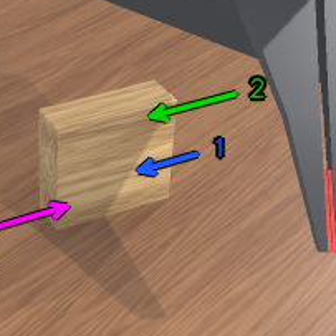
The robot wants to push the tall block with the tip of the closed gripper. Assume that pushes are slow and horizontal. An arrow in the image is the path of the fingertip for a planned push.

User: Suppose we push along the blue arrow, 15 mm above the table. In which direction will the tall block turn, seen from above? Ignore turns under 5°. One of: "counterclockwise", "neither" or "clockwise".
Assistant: neither
